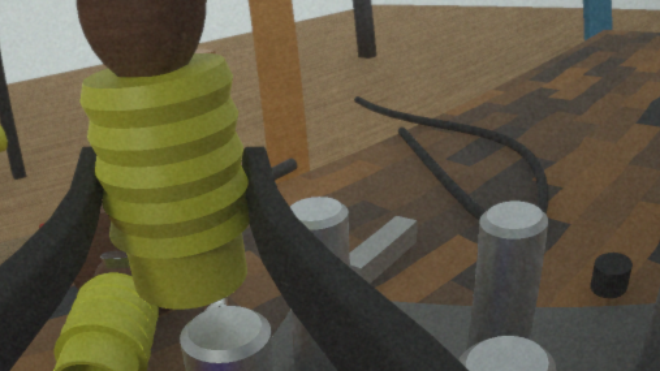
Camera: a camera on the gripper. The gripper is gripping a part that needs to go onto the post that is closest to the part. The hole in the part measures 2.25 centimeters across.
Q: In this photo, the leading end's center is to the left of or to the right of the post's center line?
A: left
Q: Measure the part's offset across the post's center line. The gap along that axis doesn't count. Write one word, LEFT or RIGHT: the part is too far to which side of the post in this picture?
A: LEFT
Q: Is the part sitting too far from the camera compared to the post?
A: Yes
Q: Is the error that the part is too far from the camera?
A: Yes
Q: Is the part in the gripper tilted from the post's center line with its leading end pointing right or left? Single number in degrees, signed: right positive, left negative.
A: +1.0
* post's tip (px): [224, 327]
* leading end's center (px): [190, 277]
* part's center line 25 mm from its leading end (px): [172, 179]
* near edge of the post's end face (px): [228, 349]
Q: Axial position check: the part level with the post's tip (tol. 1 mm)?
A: no
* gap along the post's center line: 11.6 mm
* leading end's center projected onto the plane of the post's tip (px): [197, 316]
